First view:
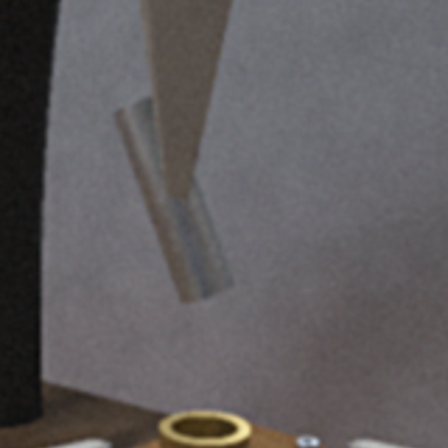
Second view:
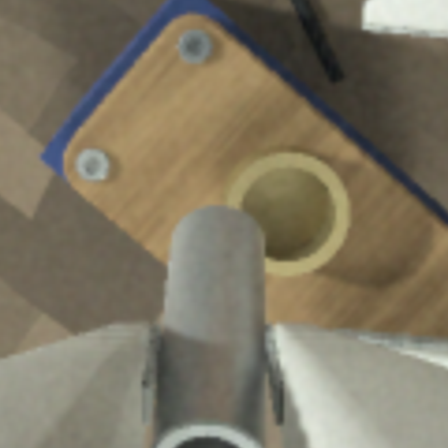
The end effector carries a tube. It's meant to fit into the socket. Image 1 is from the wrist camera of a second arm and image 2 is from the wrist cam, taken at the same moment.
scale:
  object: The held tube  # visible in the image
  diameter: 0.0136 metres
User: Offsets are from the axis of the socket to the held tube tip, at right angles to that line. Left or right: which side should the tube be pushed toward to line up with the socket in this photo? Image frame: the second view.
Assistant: right

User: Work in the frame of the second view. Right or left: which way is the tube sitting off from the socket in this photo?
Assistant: left
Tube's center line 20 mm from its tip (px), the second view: [214, 328]
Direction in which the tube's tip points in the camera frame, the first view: [0.33, 0.91, 0.25]
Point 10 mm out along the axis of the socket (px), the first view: [206, 385]
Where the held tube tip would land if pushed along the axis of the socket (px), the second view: [210, 213]
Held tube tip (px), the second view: [218, 246]
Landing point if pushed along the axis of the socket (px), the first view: [203, 408]
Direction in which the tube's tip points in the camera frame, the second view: [0.03, -0.52, 0.85]
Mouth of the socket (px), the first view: [204, 427]

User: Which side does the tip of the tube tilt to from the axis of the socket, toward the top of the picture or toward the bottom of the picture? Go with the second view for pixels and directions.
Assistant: Up

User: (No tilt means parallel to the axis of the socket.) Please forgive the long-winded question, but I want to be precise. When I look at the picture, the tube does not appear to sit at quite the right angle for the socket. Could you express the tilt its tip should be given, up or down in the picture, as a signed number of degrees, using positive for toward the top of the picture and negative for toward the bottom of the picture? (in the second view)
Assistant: -22°
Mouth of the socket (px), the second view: [288, 214]
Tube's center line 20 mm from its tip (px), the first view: [179, 212]
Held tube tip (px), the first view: [208, 293]
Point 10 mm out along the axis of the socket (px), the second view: [294, 225]

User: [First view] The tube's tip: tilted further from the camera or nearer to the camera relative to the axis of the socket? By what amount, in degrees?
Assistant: Nearer, 3°

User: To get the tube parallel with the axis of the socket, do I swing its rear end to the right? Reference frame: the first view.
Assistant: Yes

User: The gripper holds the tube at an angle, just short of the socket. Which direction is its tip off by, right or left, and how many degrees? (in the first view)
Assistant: Right, 22 degrees
